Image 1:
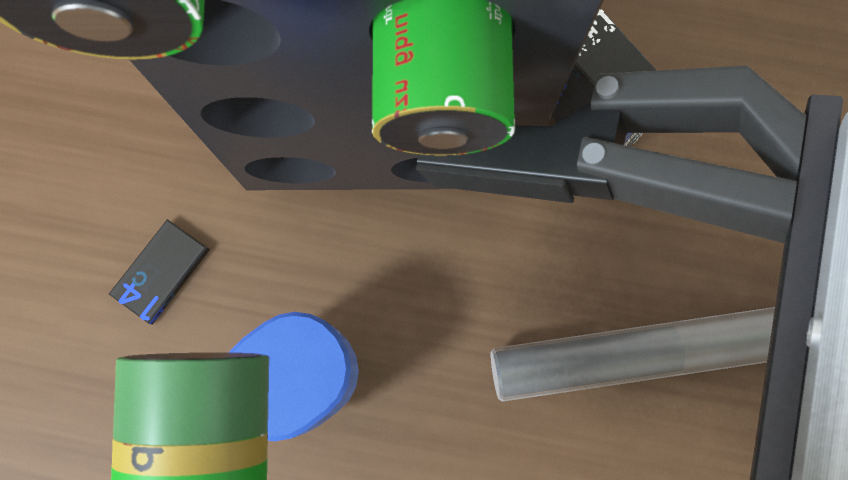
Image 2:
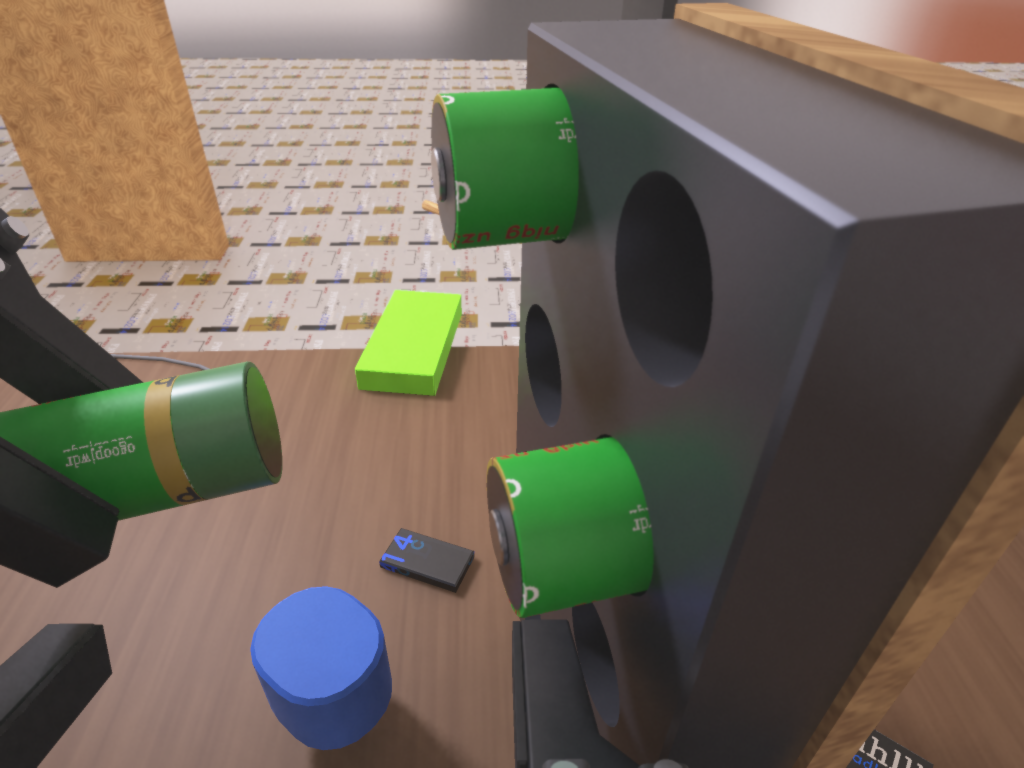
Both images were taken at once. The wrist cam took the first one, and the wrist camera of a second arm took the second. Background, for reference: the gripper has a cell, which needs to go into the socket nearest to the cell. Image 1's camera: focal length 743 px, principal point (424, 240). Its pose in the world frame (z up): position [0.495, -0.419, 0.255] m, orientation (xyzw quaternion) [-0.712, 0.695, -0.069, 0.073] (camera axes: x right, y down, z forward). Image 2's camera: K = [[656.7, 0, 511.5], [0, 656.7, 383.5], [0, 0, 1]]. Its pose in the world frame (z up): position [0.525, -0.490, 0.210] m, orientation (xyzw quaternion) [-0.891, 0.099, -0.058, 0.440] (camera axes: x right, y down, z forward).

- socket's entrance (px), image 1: (206, 34)
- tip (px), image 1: (194, 355)
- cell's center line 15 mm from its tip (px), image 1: (192, 441)
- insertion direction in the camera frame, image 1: [-0.01, -0.98, 0.20]
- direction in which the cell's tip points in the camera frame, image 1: [0.00, -0.99, 0.11]
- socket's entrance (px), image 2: (541, 365)
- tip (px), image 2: (265, 422)
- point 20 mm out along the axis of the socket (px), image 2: (453, 378)
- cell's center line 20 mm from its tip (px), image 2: (164, 444)
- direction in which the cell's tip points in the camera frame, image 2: [0.96, -0.22, 0.15]
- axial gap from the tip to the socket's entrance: 59.7 mm
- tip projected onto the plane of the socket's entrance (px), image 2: (540, 381)
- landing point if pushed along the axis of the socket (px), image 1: (212, 44)
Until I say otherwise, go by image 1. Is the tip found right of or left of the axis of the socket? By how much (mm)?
1.2 mm right
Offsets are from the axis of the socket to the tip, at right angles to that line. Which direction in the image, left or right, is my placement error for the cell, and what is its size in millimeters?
Right, 1.2 mm
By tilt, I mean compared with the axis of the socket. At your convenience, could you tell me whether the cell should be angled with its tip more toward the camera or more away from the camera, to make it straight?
Away
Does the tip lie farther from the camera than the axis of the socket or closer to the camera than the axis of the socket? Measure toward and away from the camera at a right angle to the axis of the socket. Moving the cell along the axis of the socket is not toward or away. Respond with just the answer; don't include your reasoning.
farther
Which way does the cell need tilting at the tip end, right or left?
Right
